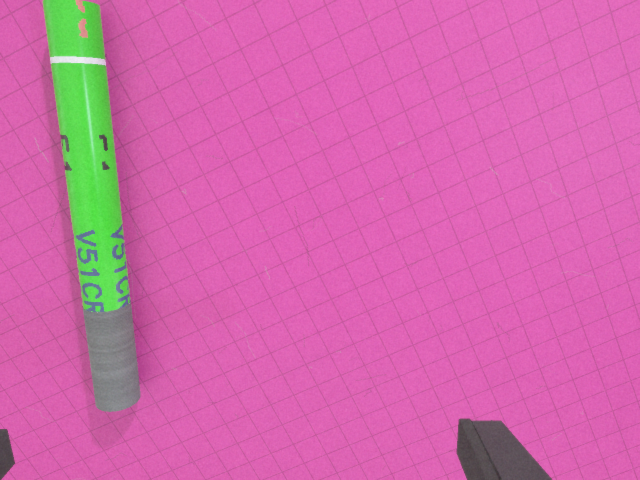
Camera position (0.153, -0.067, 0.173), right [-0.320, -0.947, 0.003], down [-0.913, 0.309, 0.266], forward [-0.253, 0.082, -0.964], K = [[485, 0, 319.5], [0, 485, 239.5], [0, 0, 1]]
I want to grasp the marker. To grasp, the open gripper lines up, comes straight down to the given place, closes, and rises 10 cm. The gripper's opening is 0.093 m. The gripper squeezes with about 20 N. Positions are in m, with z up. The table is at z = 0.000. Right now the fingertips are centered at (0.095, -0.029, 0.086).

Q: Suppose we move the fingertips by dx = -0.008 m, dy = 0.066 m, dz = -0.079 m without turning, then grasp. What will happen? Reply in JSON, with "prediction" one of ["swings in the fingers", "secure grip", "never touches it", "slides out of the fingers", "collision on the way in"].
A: {"prediction": "secure grip"}
